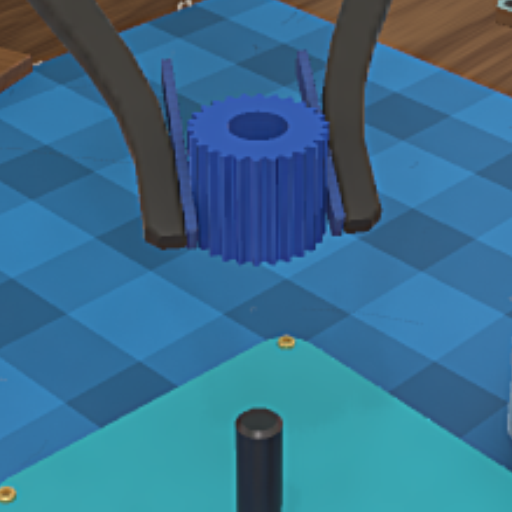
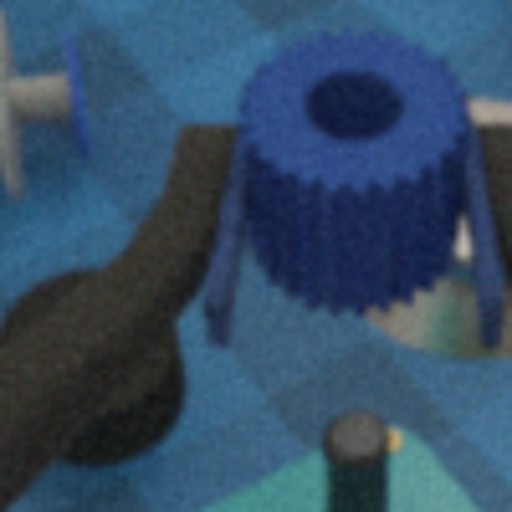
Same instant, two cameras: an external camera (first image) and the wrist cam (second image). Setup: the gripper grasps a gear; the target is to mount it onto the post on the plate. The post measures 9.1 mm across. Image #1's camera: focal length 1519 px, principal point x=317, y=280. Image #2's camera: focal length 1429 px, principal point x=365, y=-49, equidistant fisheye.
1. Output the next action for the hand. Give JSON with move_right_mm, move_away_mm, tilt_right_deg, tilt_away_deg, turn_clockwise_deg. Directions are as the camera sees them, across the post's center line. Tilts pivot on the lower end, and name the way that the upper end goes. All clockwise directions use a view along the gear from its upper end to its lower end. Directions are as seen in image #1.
{"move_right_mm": 0.0, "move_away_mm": 0.0, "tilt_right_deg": 0, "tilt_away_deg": 0, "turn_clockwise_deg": 0}
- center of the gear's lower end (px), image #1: x=258, y=228
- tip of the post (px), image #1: x=259, y=419
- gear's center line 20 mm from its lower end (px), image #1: x=257, y=127
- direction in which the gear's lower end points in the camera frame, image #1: [-0.02, 0.83, 0.56]
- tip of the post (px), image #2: x=356, y=434
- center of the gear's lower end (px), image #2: x=354, y=233
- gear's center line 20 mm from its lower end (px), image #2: x=353, y=107
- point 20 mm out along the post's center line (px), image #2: x=355, y=350
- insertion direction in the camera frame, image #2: [0.00, 0.78, 0.63]
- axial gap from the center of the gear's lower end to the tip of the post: 43 mm
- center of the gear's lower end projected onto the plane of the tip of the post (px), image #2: x=356, y=434
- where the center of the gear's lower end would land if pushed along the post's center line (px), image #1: x=259, y=419
